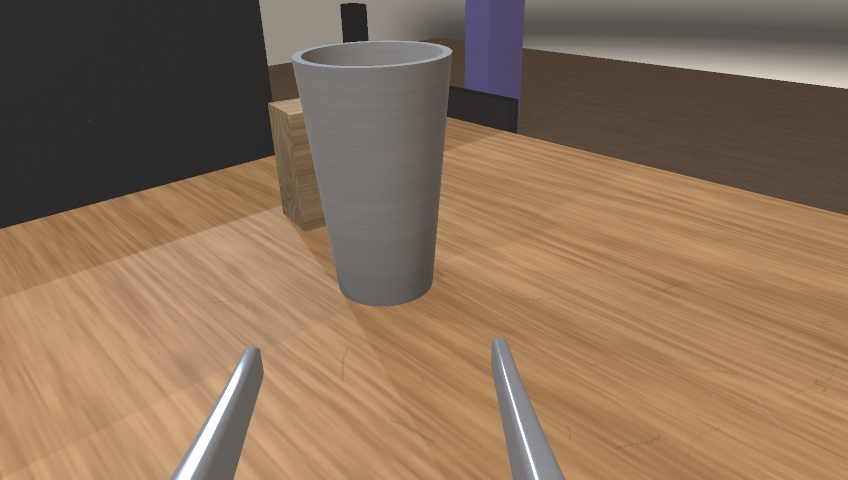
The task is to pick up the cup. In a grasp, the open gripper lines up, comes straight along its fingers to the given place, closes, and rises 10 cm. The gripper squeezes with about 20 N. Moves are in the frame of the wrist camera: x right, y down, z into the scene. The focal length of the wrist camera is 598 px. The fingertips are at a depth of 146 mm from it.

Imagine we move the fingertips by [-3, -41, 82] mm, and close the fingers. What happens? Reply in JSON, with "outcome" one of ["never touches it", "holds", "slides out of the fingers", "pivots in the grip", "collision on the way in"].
{"outcome": "never touches it"}

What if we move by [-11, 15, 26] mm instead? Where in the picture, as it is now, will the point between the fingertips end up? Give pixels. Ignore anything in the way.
[345, 392]

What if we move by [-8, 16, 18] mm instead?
[353, 401]

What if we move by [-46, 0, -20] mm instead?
[151, 375]
